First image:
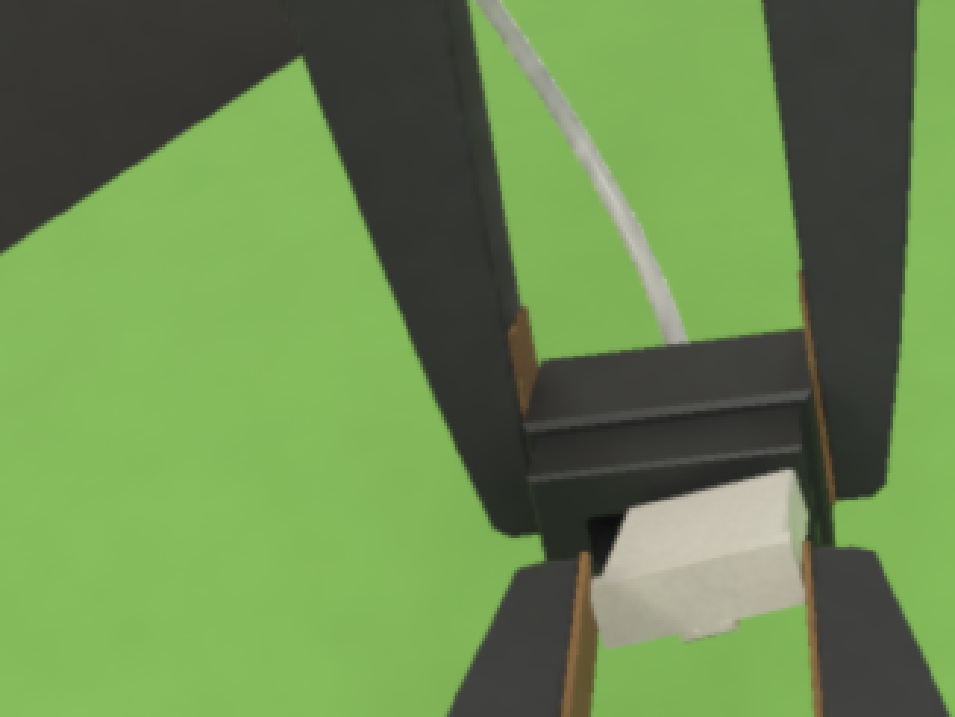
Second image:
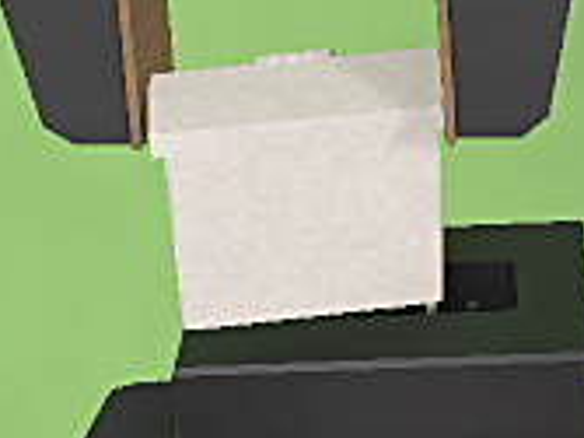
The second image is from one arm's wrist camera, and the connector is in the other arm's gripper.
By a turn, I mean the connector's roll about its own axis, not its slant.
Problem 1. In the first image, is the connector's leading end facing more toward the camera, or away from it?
away
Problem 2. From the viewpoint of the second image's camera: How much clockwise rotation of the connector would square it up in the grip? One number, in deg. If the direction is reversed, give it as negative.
+13
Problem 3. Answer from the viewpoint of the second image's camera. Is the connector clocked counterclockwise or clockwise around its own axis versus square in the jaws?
counterclockwise
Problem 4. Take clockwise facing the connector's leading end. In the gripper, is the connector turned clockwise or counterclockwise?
clockwise
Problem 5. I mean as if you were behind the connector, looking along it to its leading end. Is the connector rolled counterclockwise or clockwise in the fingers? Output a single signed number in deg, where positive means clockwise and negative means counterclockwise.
-13
